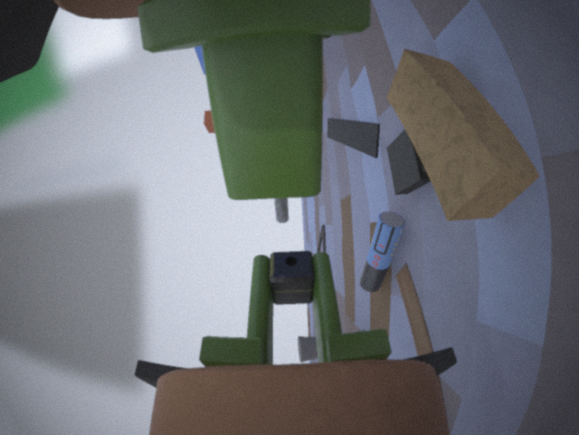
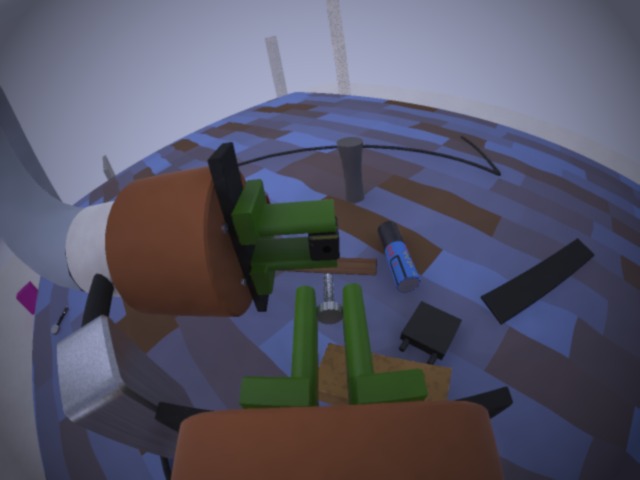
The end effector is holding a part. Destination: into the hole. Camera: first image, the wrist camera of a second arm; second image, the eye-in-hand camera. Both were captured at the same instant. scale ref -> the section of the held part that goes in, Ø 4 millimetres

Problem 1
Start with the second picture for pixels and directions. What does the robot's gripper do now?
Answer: Move the part 2.1 mm away from the viewer. Then push it straight in.
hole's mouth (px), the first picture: x=291, y=261
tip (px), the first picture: x=282, y=219
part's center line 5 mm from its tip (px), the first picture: x=281, y=206
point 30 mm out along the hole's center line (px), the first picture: x=288, y=188
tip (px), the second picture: x=327, y=276
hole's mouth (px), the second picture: x=327, y=249
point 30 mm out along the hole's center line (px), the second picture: x=329, y=300
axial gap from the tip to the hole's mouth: 19.2 mm
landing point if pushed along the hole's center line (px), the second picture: x=326, y=246
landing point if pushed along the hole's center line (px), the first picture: x=285, y=261
